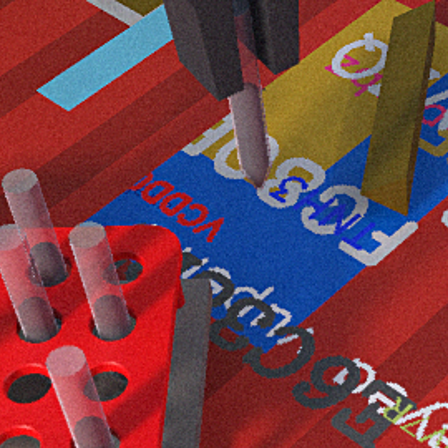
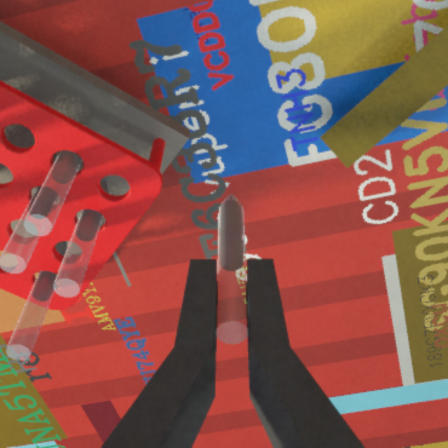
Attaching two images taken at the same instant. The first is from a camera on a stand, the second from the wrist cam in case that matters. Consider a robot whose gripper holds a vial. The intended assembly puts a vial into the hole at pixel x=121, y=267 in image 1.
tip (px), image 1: (259, 187)
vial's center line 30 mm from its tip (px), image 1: (245, 98)
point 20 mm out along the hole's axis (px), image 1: (106, 212)
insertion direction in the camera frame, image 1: [0.04, 0.60, 0.80]
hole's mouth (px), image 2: (113, 188)
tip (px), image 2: (231, 196)
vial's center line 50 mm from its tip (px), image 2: (232, 309)
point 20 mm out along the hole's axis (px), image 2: (101, 226)
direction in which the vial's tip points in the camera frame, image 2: [0.00, -0.42, 0.91]
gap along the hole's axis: 4 mm
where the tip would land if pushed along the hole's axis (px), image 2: (231, 189)
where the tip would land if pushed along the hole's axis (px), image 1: (260, 198)
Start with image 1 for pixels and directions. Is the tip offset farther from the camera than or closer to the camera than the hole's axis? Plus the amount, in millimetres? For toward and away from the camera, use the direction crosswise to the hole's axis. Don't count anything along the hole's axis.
farther, 15 mm
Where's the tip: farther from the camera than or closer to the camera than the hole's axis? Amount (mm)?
farther, 15 mm
